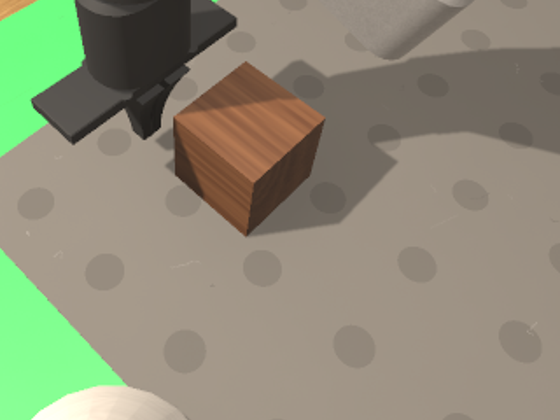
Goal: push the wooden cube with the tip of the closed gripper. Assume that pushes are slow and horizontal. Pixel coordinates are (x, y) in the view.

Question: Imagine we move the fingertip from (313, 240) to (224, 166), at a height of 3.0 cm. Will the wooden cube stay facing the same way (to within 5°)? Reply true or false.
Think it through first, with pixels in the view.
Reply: In the view, it goes mostly left.
The center of mass is at (245, 148). Projected to the push's height, it's at (247, 135).
The push's line passes below the center of mass.
Pushing left, below the center of mass, turns it clockwise.
Answer: false
